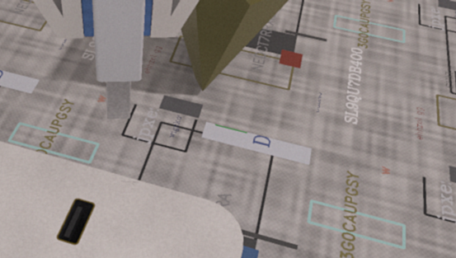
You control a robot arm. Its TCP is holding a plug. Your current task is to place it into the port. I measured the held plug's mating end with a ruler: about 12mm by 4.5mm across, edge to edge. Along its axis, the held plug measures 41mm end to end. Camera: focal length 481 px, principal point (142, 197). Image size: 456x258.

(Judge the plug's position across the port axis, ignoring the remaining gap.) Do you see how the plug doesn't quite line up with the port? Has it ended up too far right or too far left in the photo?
It's ended up too far right.
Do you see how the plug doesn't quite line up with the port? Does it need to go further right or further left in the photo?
It needs to go further left.
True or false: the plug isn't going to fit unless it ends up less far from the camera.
True
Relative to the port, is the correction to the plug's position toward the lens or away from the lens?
Toward the lens
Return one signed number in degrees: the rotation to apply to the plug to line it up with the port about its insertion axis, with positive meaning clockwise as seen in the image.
22
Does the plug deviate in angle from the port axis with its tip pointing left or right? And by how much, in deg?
0°
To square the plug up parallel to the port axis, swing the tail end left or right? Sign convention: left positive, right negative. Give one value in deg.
0
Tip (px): (117, 97)
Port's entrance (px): (76, 220)
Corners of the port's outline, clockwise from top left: (76, 198), (94, 204), (76, 244), (57, 238)
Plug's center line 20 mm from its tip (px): (116, 10)
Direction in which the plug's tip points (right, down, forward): [-0.04, 0.55, 0.83]
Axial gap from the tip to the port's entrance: 38.6 mm
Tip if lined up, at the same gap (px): (61, 118)
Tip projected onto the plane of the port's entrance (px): (117, 202)
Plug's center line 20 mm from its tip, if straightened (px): (116, 10)
